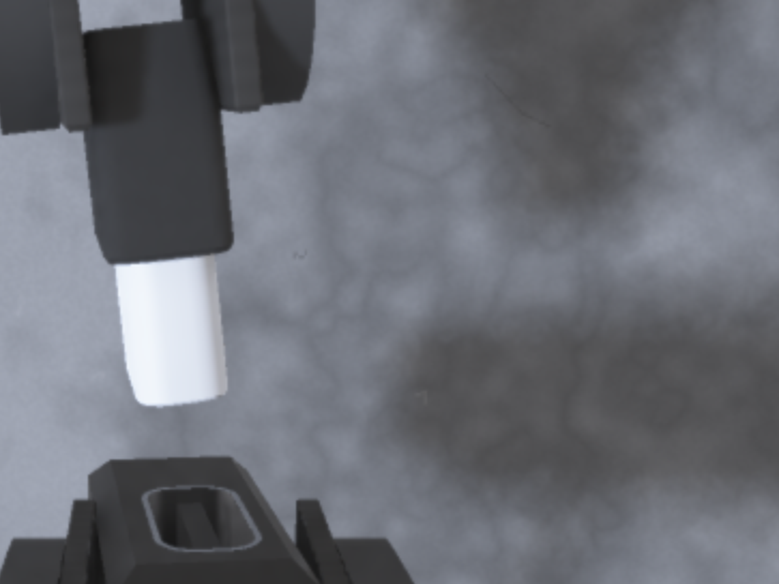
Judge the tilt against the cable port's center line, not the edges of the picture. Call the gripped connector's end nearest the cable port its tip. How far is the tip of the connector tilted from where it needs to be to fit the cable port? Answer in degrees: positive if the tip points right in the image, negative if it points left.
+5.8°

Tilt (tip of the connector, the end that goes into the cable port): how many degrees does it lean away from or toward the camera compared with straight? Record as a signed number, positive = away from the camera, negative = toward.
2.8°

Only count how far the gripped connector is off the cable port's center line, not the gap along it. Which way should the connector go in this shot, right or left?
It should go right.

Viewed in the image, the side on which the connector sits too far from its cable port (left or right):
Left

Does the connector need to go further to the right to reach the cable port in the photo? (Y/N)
Y
